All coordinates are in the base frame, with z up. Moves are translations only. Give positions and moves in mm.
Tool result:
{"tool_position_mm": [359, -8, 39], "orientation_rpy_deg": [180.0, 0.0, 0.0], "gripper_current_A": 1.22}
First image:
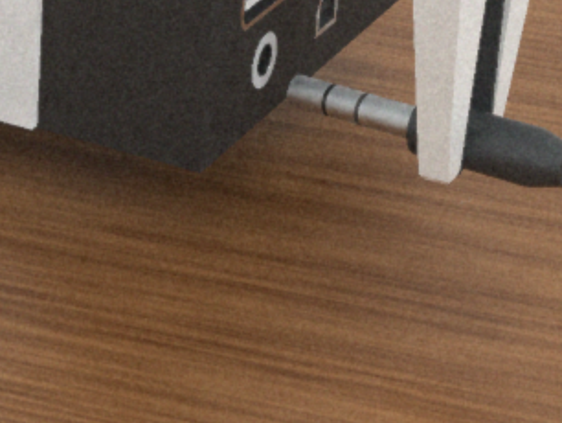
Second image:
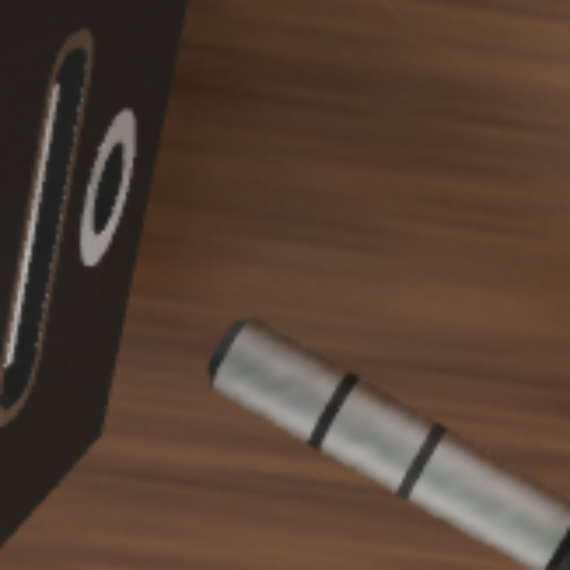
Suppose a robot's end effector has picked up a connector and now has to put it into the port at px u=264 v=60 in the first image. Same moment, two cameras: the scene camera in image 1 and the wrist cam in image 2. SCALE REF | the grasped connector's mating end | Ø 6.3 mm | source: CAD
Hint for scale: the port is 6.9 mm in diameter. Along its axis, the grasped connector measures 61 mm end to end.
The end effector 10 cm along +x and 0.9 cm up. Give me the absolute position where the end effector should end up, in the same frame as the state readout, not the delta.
[459, -8, 48]
